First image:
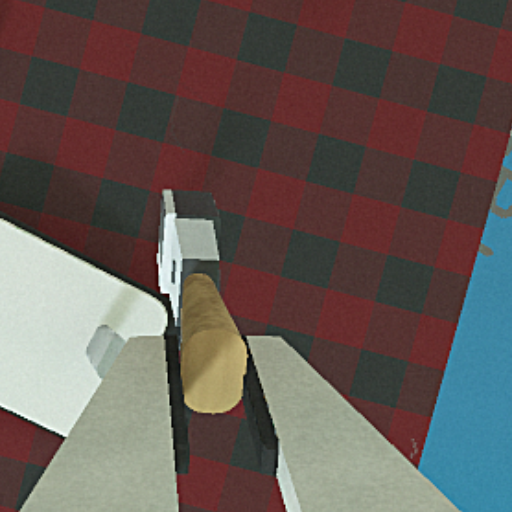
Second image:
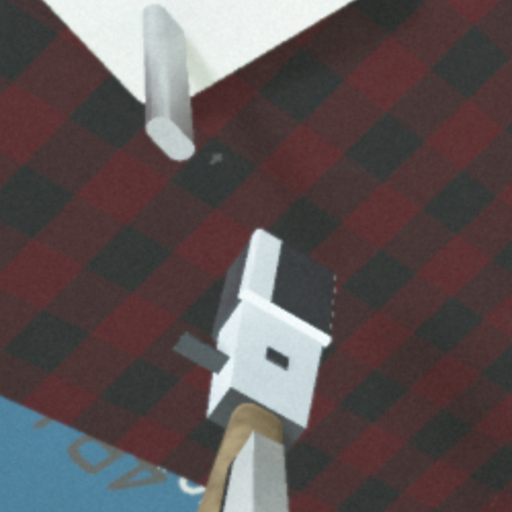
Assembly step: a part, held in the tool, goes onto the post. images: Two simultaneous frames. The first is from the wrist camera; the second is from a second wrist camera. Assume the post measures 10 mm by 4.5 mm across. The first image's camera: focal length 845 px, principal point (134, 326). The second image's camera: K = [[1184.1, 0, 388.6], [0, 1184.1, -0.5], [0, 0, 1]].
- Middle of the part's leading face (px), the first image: (184, 227)
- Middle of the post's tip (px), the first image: (112, 359)
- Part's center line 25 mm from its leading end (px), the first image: (191, 264)
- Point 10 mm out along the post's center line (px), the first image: (117, 365)
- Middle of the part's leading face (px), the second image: (281, 272)
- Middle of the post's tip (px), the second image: (170, 139)
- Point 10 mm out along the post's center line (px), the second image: (173, 179)
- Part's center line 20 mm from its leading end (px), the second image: (270, 338)
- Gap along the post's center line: 4.9 mm
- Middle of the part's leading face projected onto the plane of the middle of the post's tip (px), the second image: (278, 253)
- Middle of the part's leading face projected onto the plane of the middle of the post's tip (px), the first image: (180, 227)

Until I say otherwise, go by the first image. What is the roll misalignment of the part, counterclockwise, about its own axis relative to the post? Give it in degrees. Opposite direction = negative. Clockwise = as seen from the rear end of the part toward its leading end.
25.4

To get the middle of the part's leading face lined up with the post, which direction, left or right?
Left

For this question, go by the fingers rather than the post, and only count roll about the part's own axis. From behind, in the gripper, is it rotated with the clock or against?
with

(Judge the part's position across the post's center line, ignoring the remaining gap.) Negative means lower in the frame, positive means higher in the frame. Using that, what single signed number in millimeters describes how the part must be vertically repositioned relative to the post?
-28.7 mm

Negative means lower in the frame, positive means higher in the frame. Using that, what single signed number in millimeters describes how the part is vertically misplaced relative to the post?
+28.7 mm

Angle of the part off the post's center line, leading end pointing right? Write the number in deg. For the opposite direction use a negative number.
7.2

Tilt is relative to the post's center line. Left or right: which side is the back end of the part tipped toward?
Left

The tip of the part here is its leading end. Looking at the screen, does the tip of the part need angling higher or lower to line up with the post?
Lower

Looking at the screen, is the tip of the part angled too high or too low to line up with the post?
Too high

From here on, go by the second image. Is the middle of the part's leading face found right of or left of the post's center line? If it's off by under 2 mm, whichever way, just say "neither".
Right

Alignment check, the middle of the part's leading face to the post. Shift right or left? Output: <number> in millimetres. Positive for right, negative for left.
-15.6
